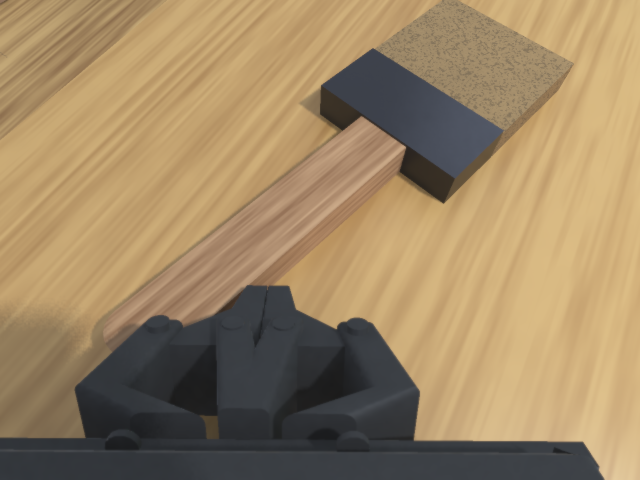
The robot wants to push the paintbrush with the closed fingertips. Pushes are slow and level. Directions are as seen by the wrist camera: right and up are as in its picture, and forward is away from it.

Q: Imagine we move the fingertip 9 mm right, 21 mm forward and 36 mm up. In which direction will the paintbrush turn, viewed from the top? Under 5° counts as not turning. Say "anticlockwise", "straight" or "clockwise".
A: clockwise

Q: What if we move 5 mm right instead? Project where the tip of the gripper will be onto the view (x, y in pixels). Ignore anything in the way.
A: (288, 317)

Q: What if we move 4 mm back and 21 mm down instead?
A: (266, 406)
